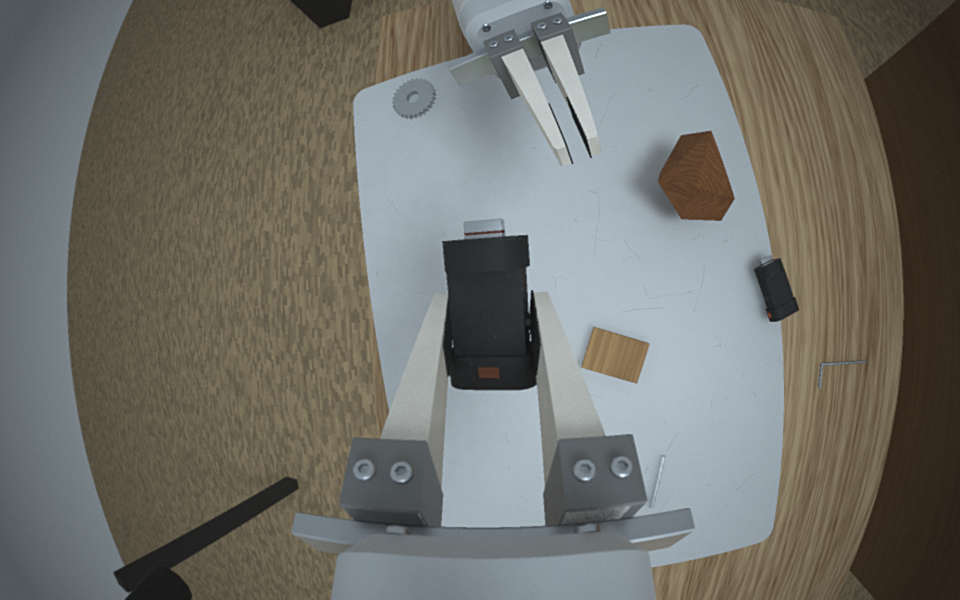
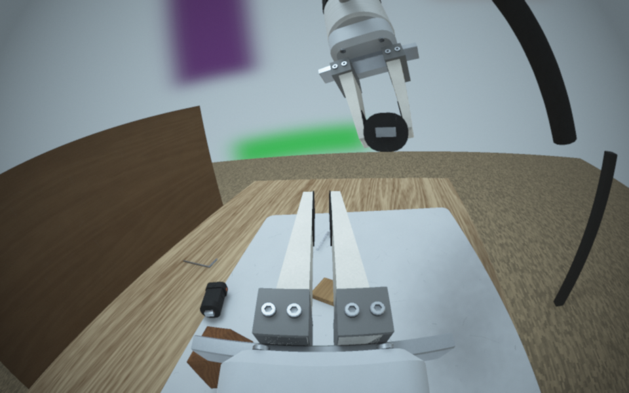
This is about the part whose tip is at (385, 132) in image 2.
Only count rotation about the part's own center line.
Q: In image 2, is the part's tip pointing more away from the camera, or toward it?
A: Toward
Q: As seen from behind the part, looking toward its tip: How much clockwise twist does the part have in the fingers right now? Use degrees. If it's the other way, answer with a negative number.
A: -11.0
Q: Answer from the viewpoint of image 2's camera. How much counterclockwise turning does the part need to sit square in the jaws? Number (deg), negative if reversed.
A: 11.0
